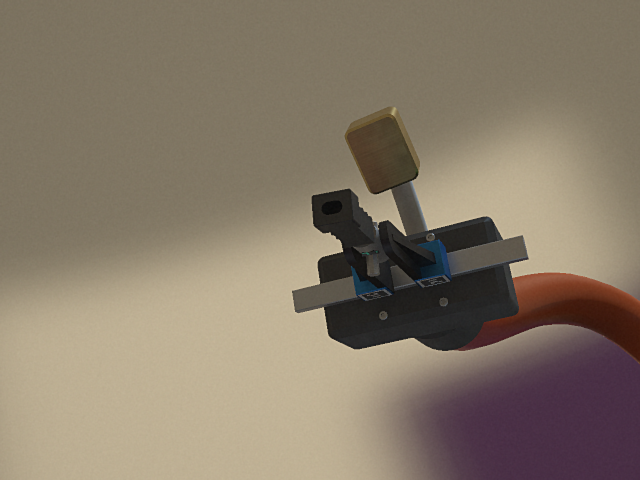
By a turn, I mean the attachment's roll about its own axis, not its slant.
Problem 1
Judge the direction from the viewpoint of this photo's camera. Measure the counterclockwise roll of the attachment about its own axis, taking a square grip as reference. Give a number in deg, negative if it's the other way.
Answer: -5

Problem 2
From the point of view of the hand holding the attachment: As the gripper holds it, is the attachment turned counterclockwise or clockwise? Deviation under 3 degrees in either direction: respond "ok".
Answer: Counterclockwise

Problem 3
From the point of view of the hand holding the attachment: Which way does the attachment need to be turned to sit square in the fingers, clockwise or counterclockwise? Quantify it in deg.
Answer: Clockwise, 5 degrees

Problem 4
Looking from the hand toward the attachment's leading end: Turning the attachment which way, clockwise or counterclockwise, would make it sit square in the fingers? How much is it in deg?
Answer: Clockwise, 5 degrees
